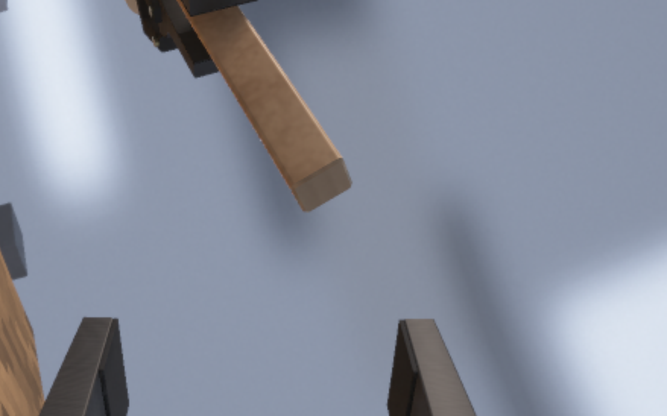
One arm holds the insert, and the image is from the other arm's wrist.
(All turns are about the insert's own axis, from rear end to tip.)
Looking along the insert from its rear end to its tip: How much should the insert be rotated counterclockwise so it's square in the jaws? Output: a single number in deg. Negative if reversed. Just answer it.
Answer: 20
